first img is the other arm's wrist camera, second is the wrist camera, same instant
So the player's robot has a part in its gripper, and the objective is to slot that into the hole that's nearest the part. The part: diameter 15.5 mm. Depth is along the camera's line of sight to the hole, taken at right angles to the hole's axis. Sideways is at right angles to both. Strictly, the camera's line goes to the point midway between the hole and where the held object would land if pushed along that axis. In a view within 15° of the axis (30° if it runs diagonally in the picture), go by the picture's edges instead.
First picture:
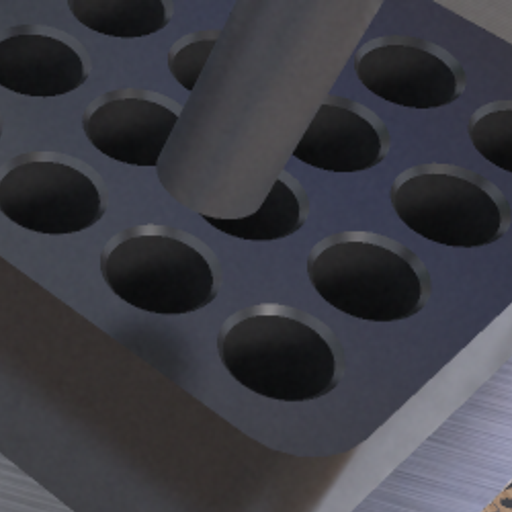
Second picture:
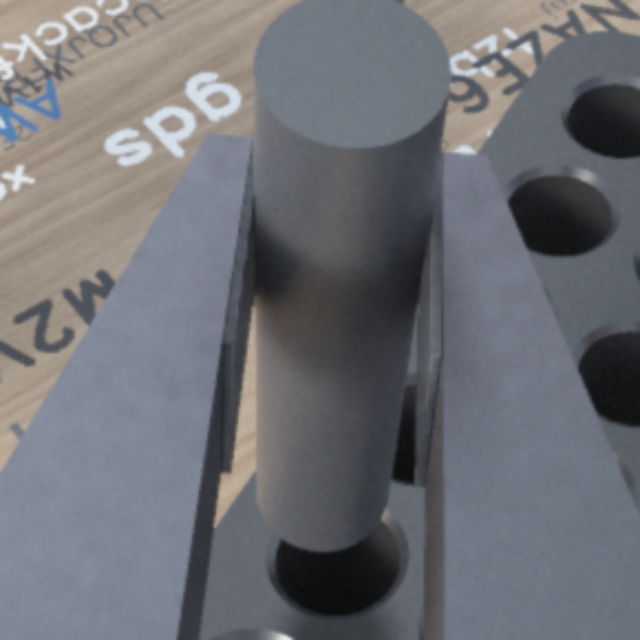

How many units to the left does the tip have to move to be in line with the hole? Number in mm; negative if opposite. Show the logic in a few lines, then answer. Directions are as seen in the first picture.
Tip at (210, 179), hole at (161, 268)
Gap along the axis ≈ 18.8 mm
Pushed straight in, it lands at (173, 275)
Its miss has a component of 14.0 px to the right
Scale that way ≈ 6.84 px/mm
Offset = 14.0 / 6.84 = 2.0 mm
Answer: 2.0
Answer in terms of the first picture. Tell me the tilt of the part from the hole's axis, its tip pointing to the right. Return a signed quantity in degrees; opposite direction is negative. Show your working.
Tip at (210, 179)
20 mm back along its center line: (278, 55)
If it were straight, that would be at (257, 57)
The difference has a component of 19.2 px to the right
At about 8.19 px/mm, that's 19.2 / 8.19 = 2.3 mm
Its back end leans asin(2.3 / 20) = 7° that way, so its tip points to the left
Answer: -7
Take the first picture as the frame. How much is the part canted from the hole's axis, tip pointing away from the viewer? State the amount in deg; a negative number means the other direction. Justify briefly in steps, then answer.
Tip at (210, 179)
20 mm back along its center line: (278, 55)
If it were straight, that would be at (257, 57)
The difference has a component of 9.6 px away from the viewer
At about 5.15 px/mm, that's 9.6 / 5.15 = 1.9 mm
Its back end leans asin(1.9 / 20) = 5° that way, so its tip points toward the viewer
Answer: -5
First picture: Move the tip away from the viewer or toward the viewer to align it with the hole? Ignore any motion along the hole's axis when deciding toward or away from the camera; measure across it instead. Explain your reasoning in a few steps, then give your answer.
The first picture: tip at (210, 179), hole at (161, 268)
The second picture: tip at (322, 490), hole at (337, 555)
Let g be the gap along the axis, d the offset away from the first picture's camera, and s the offset to the right in the first picture
s ≈ 2.0 mm
In the first picture it looks 13.1 mm out along the axis: 0.72 g + 0.69 d = 13.1
In the second picture it looks -1.0 mm across the axis (right is positive): 0.98 d - 0.18 s = -1.0
Solving: g = 18.8 mm, d = -0.7 mm
Answer: away
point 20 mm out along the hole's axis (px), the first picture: (199, 165)
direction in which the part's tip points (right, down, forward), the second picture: [-0.08, 0.51, 0.86]
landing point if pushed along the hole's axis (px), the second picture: (330, 569)
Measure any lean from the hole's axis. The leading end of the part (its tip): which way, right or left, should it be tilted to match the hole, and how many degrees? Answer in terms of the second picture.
Right, 4°
